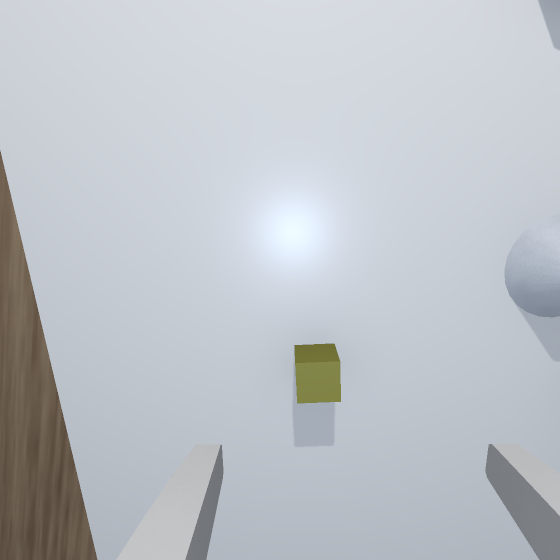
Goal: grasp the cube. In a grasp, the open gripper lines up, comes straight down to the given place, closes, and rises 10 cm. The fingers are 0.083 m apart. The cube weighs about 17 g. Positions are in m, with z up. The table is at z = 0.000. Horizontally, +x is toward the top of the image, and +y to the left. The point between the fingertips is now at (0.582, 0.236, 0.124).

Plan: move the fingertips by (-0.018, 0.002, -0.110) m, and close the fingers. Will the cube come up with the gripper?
Yes.

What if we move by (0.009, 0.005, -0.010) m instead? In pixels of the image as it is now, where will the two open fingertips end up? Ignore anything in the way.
(212, 415) and (460, 414)

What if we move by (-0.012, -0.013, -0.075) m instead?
(273, 377) and (431, 377)
